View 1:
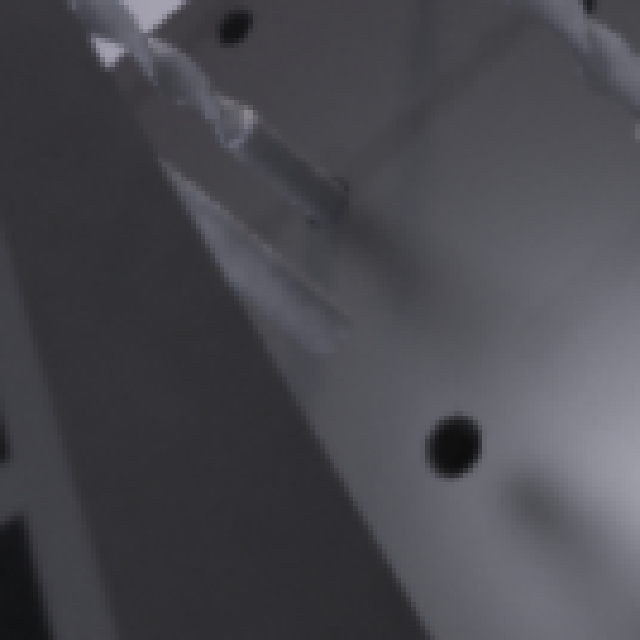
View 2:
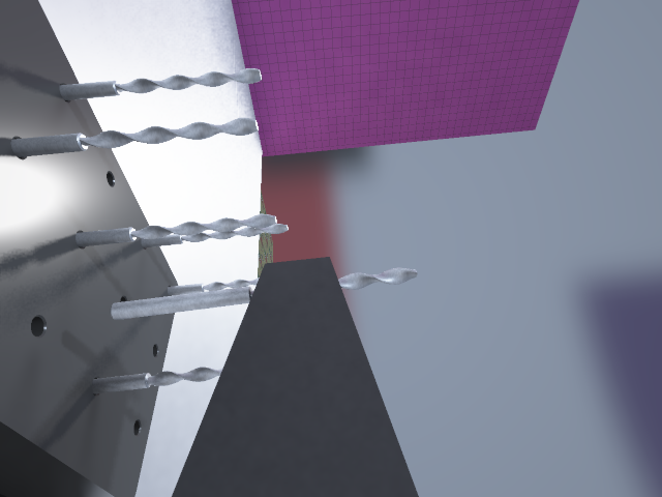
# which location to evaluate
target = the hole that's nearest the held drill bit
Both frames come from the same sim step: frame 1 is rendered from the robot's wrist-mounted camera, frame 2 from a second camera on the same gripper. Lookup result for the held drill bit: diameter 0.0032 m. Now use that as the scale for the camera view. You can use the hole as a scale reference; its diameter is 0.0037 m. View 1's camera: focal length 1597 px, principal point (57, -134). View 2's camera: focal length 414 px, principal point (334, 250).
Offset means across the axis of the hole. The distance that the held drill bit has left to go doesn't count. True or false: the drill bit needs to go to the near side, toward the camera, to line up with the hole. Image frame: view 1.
True
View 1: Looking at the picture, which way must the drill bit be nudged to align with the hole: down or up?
Down
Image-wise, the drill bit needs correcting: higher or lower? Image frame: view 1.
Lower
